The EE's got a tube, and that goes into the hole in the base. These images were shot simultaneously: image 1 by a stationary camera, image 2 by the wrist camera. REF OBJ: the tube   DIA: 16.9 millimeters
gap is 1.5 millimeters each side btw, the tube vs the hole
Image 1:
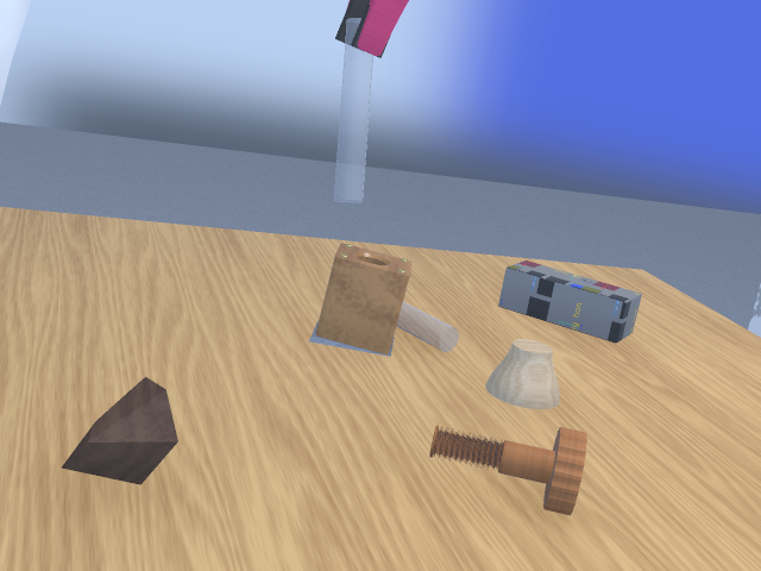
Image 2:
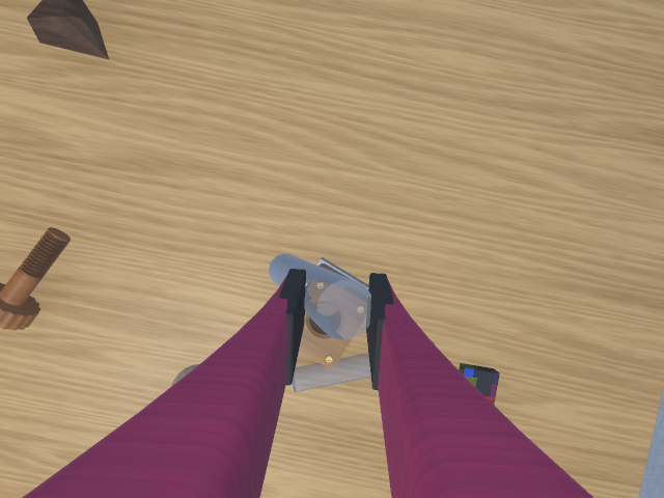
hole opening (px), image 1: [372, 258]
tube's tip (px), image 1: [348, 202]
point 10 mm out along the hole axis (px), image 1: [376, 243]
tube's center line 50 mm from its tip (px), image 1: [354, 116]
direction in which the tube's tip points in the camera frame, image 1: [-0.07, 1.00, 0.04]
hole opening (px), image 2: [325, 319]
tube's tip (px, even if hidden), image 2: [284, 269]
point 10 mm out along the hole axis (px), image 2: [324, 324]
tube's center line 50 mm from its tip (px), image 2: [304, 282]
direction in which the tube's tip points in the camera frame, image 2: [-0.27, -0.06, 0.96]
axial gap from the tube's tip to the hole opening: 38 mm
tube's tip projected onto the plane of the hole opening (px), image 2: [293, 260]
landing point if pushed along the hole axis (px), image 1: [332, 263]
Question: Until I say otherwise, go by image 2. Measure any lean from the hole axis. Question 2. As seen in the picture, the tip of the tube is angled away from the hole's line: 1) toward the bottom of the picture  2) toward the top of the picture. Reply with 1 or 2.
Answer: 1
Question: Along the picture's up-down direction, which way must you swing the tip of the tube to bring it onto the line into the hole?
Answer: Upward
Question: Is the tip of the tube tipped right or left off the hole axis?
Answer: left
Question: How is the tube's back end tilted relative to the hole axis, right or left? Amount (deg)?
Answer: right, 17°
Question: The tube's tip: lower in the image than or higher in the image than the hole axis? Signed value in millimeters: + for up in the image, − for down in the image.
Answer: 37
